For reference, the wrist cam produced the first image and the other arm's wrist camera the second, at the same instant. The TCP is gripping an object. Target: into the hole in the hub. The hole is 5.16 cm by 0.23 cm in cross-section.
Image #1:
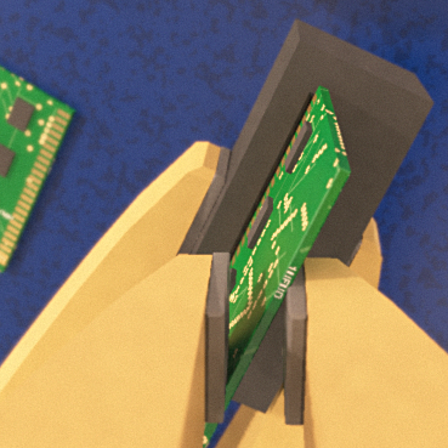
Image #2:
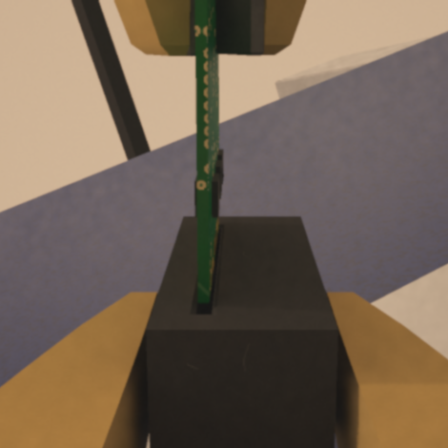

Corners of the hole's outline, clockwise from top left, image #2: [210, 225], [221, 225], [211, 312], [195, 312]
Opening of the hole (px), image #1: [252, 229]
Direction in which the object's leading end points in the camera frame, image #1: [0.03, -0.30, 0.95]
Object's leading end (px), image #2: [210, 255]
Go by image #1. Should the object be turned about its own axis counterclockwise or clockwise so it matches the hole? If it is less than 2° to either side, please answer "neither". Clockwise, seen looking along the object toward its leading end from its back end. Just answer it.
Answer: neither
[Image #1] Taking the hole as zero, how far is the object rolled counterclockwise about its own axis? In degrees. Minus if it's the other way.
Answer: 0.0
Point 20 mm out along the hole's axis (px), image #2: [209, 143]
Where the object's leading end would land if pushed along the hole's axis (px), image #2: [210, 256]
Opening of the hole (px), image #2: [210, 260]
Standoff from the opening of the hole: 0 mm
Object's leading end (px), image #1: [258, 216]
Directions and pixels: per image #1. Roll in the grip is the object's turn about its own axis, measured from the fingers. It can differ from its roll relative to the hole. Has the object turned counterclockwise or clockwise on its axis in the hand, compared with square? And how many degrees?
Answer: Clockwise, 24.0°
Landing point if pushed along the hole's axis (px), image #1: [258, 215]
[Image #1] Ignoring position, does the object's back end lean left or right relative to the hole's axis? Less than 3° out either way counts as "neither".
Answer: neither
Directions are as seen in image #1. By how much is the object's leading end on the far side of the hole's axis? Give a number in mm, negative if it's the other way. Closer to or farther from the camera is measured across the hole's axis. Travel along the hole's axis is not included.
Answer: -3
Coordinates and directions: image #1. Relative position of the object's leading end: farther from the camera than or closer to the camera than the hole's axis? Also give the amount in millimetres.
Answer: Closer, 3 mm
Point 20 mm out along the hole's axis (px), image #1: [250, 276]
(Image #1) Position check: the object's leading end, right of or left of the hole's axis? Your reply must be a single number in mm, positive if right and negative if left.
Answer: +1
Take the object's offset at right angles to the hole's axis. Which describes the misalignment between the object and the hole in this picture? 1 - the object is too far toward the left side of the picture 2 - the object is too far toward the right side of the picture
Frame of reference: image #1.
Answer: 2
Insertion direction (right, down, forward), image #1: [0.03, -0.30, 0.95]
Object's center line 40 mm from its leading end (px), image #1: [257, 319]
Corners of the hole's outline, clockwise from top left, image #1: [311, 97], [323, 102], [198, 351], [186, 346]
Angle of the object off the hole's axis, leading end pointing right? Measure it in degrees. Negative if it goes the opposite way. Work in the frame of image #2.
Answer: -0.2
